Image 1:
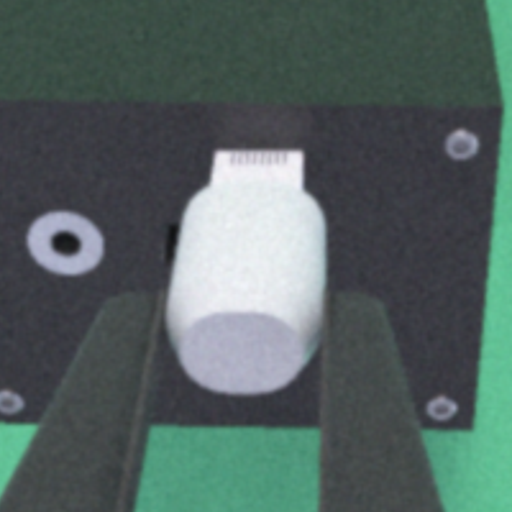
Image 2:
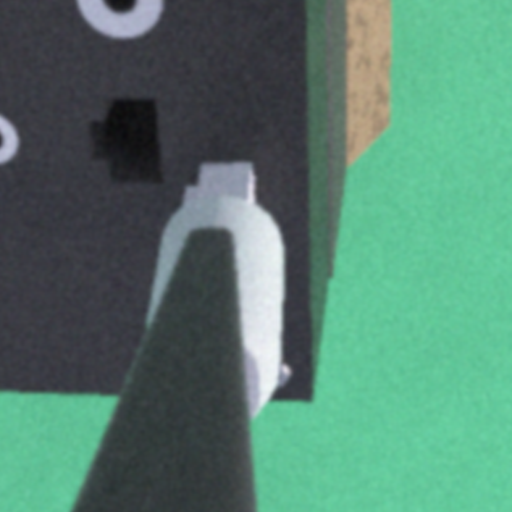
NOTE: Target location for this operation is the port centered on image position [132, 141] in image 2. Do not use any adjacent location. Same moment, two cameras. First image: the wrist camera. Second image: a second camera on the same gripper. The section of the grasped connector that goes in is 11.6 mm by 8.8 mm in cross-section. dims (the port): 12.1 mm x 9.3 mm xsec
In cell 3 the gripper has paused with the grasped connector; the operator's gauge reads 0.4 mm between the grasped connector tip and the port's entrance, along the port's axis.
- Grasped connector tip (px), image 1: [260, 173]
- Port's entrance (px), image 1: [203, 245]
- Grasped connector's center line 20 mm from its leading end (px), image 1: [252, 248]
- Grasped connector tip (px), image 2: [229, 202]
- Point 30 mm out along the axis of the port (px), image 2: [85, 253]
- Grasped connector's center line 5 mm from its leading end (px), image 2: [227, 219]
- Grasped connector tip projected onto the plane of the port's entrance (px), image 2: [229, 200]
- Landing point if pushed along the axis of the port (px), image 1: [260, 172]

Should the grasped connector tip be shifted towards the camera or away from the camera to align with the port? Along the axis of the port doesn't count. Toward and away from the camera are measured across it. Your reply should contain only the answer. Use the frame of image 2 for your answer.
Towards

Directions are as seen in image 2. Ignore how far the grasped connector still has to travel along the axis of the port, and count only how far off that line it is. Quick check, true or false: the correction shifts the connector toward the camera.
True

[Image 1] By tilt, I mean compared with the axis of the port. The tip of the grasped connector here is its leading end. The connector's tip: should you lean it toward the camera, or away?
toward

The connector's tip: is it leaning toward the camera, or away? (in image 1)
away

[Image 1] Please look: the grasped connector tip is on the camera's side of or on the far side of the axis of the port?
Camera's side
